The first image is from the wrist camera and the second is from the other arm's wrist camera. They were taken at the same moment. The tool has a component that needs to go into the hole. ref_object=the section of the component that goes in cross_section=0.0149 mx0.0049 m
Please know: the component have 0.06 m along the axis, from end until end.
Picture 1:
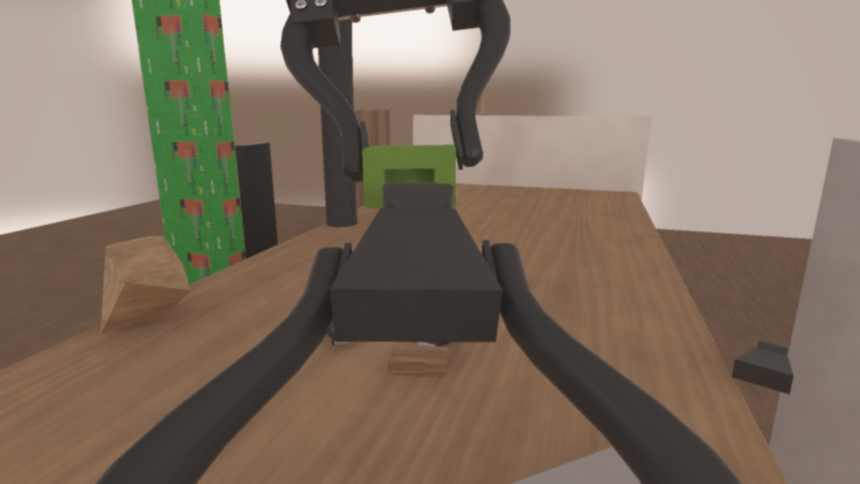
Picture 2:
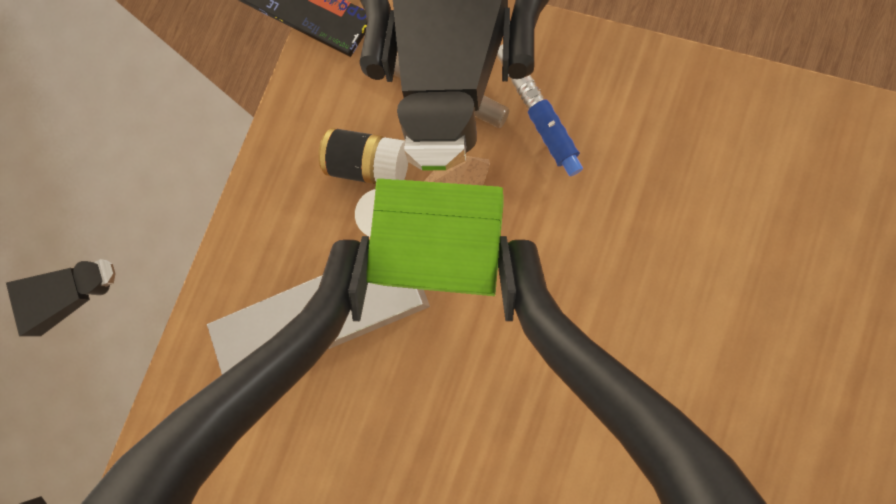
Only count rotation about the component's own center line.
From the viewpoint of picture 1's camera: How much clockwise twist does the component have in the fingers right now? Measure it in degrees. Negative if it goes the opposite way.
2.0
